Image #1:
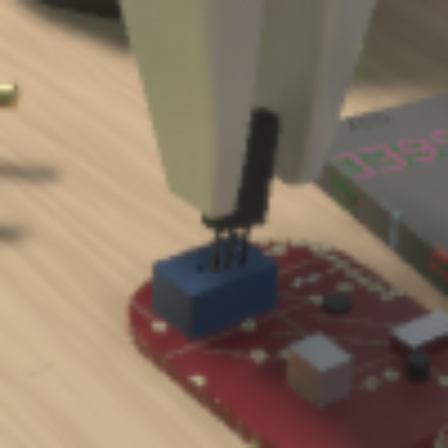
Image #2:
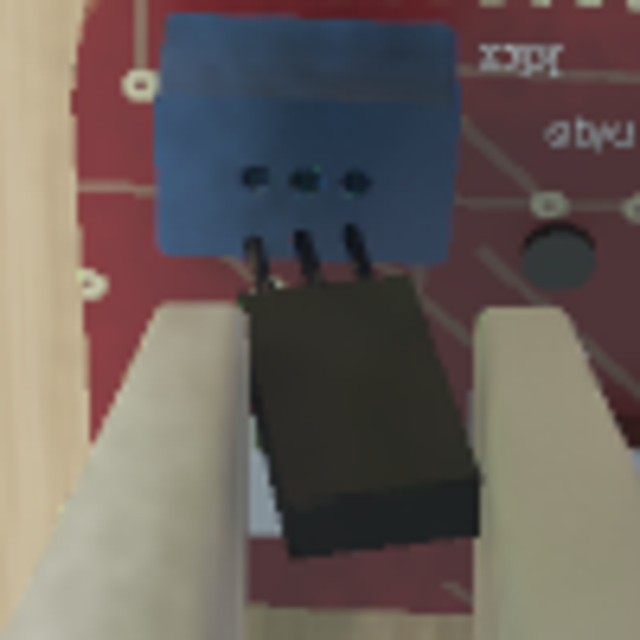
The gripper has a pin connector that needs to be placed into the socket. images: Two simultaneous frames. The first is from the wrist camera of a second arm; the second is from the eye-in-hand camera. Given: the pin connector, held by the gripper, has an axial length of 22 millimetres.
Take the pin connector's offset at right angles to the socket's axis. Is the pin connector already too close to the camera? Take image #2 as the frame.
No
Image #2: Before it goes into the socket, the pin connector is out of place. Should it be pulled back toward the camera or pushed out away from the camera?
Pulled back
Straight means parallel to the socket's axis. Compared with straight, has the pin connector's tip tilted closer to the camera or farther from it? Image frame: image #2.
Farther from the camera.
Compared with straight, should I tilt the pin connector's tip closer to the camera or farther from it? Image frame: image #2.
Closer to the camera.
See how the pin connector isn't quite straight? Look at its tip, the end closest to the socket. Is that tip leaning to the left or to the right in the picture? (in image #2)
Left
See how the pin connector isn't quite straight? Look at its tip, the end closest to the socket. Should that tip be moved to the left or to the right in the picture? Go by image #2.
Right
